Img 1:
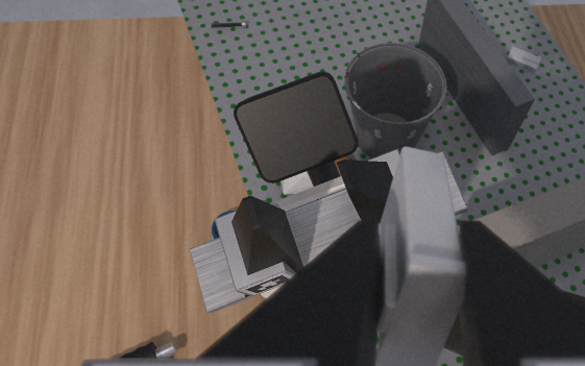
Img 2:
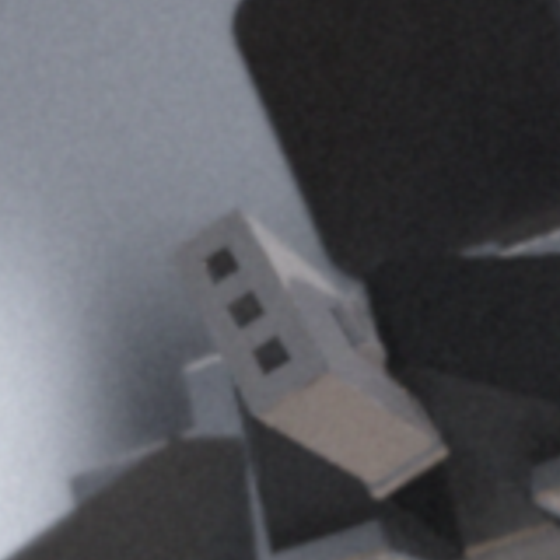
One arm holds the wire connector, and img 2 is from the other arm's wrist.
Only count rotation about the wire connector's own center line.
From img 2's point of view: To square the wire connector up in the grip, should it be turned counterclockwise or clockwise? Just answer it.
Clockwise
